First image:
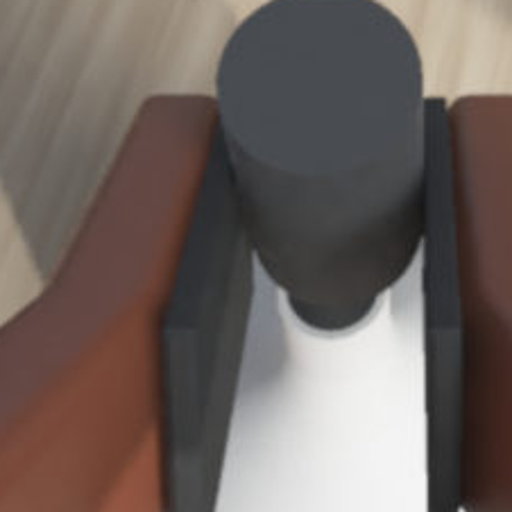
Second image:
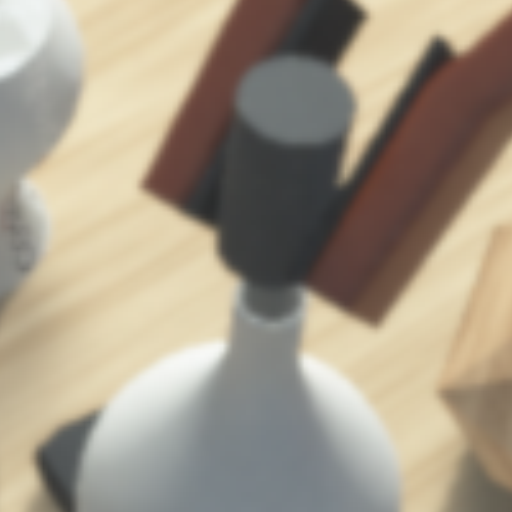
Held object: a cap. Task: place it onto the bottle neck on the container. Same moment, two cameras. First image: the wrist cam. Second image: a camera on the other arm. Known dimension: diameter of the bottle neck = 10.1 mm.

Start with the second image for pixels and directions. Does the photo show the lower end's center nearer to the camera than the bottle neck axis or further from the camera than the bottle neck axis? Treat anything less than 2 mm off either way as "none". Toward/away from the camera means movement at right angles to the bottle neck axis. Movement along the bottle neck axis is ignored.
none

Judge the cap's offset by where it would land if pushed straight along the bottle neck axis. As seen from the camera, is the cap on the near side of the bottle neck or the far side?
near

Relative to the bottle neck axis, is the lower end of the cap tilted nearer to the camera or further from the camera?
nearer
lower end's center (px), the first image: (337, 222)
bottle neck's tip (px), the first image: (332, 284)
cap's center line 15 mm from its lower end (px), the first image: (328, 147)
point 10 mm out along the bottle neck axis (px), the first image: (327, 239)
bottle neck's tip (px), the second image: (271, 297)
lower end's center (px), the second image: (269, 248)
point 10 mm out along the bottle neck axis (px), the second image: (278, 249)
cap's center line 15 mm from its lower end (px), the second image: (284, 167)
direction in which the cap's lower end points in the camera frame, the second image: [-0.04, 0.56, 0.83]
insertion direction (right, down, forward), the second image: [0.00, 0.54, 0.84]
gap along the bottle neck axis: 10.8 mm
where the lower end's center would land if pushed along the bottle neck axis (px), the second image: (261, 300)
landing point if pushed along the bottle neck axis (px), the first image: (341, 272)
